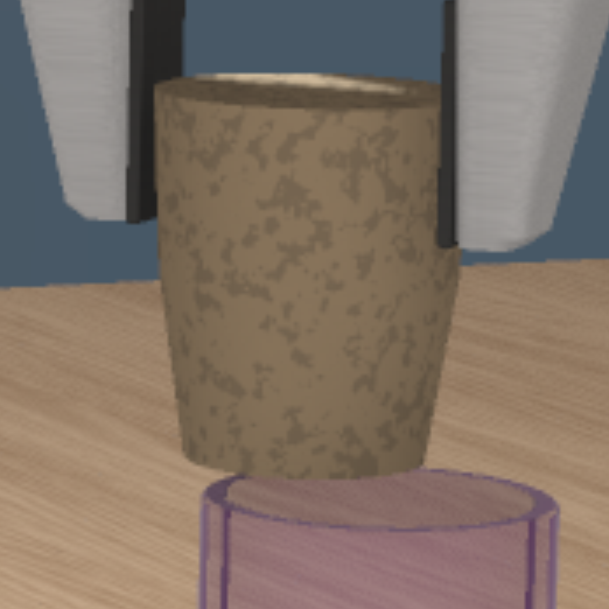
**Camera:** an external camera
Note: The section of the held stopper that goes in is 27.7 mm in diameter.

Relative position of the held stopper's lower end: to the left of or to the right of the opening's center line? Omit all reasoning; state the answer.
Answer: Left
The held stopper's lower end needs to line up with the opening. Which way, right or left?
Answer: Right
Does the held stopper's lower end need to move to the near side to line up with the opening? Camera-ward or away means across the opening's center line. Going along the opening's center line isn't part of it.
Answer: Yes
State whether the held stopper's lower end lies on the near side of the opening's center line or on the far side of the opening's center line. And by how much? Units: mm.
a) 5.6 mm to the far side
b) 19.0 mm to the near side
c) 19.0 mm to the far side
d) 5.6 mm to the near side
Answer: a
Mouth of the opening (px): (380, 497)
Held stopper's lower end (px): (303, 457)
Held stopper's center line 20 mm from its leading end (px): (309, 242)
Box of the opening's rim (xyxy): [224, 468, 536, 527]
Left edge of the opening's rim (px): (223, 492)
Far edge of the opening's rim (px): (379, 468)
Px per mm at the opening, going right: 11.0
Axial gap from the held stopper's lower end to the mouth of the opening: 2.5 mm
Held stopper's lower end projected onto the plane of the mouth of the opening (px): (302, 483)
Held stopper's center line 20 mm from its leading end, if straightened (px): (309, 242)
